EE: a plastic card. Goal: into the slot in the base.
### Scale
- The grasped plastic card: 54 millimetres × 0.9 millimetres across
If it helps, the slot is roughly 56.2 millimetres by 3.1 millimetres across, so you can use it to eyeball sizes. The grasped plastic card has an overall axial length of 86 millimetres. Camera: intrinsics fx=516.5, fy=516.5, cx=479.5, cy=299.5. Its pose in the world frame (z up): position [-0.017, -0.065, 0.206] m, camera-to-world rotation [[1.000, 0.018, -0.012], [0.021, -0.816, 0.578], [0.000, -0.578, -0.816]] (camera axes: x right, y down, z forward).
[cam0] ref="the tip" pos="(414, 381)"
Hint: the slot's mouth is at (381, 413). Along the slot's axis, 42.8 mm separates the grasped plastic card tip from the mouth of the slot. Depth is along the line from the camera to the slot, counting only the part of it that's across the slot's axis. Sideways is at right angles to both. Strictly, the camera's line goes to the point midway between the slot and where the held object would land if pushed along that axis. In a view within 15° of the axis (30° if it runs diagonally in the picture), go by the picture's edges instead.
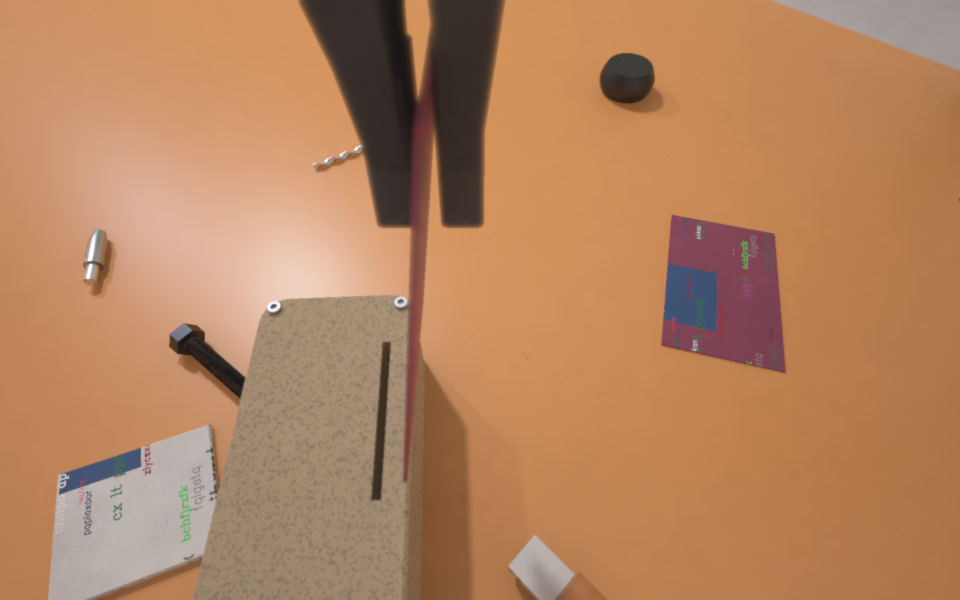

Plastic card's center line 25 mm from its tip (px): (417, 318)
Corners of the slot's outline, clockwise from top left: (382, 341), (391, 341), (381, 500), (370, 500)
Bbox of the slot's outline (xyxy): [370, 341, 391, 500]
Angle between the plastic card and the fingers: 7°
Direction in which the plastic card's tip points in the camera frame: [-0.12, 0.68, 0.72]
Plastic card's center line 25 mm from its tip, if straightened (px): (402, 330)
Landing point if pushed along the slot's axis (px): (428, 440)
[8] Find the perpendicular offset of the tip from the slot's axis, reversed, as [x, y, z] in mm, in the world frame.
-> [-16.3, 8.9, 0.0]
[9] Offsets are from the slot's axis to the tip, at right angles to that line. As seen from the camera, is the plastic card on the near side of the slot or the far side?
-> near
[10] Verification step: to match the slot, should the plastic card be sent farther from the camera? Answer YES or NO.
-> YES
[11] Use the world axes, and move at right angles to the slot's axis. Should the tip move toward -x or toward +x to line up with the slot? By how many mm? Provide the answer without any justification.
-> 16 mm -x
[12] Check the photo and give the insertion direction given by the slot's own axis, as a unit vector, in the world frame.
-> [0.00, 0.00, -1.00]
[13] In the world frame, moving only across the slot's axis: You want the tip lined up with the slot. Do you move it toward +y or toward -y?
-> +y
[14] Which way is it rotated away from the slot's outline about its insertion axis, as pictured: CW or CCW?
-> CW
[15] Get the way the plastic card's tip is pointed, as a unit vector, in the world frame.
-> [-0.12, -0.14, -0.98]
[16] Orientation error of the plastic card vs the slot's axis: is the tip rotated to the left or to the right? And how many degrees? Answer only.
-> 9° left
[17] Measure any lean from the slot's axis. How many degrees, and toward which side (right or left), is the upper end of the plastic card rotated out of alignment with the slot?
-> 9° to the right
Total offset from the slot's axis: 19 mm
